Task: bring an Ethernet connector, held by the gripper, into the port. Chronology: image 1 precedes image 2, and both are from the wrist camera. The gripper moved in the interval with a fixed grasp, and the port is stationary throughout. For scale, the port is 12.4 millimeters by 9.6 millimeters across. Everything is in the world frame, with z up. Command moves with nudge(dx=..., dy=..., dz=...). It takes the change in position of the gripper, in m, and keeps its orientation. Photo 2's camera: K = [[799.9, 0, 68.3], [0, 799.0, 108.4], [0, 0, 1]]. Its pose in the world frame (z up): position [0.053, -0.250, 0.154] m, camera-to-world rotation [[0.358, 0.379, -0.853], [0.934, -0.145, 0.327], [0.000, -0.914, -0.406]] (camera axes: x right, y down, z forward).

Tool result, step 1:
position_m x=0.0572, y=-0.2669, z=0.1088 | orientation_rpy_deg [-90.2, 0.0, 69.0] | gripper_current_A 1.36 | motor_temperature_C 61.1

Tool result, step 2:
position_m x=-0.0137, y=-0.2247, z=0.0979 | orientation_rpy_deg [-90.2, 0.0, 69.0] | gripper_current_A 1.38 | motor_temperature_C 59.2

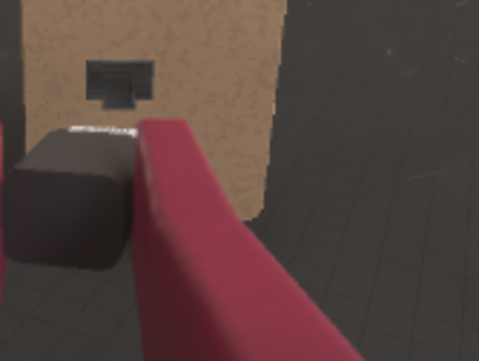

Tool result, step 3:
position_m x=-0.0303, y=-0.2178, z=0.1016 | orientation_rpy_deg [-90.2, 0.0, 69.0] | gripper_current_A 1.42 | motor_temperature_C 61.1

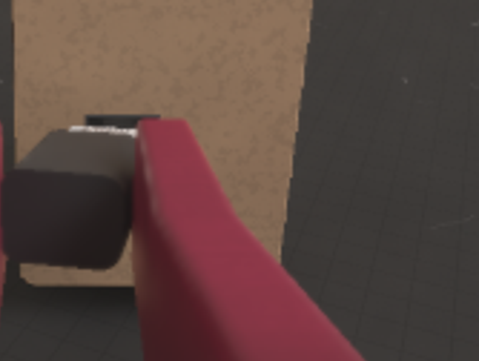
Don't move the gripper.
nudge(dx=0.0000, dy=0.0000, dz=0.0000)
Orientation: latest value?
[-90.2, 0.0, 69.0]
